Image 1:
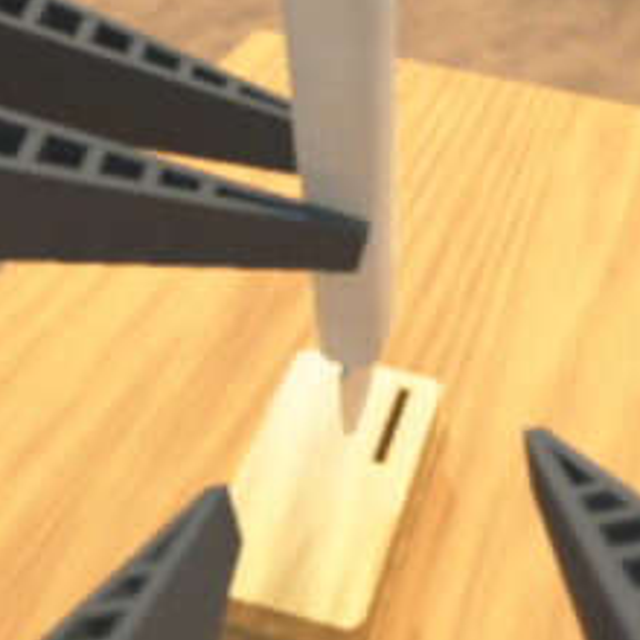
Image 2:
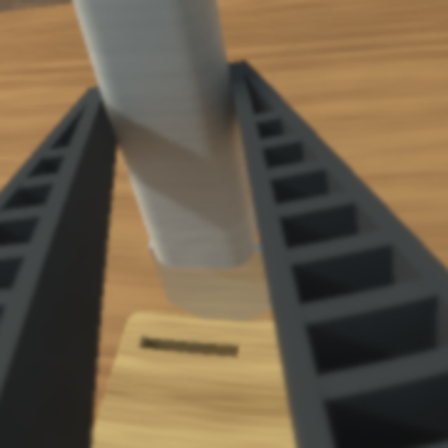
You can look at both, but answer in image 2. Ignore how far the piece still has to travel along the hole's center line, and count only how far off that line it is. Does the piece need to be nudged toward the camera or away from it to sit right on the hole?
Away from it
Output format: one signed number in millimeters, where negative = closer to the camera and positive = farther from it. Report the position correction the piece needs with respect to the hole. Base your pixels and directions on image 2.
10
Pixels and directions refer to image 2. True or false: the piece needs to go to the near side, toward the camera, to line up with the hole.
False
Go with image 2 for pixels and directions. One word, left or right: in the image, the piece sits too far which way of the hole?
right
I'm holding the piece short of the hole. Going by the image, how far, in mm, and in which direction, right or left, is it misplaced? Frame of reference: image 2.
12 mm, right
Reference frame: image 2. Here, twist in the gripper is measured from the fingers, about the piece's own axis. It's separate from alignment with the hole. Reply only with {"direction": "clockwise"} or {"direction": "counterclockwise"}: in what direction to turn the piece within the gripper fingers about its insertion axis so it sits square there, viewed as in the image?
{"direction": "counterclockwise"}
